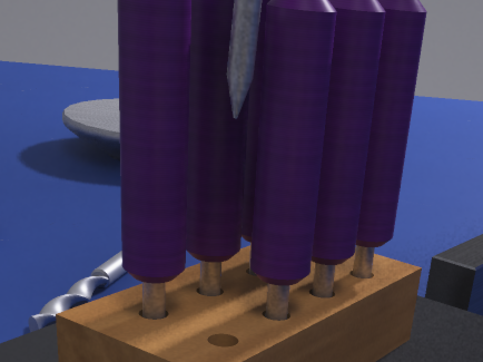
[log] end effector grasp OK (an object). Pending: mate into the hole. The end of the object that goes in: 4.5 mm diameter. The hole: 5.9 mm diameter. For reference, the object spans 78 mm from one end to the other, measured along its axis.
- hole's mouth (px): (223, 340)
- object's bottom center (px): (235, 118)
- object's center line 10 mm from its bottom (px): (242, 55)
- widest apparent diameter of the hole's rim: 31 px
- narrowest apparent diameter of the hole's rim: 13 px
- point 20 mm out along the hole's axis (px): (228, 238)
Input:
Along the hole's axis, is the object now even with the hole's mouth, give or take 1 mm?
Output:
no
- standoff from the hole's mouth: 40.0 mm
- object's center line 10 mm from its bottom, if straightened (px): (238, 55)
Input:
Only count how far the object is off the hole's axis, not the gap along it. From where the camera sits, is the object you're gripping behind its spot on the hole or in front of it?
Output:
Behind
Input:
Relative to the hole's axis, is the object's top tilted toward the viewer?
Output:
no
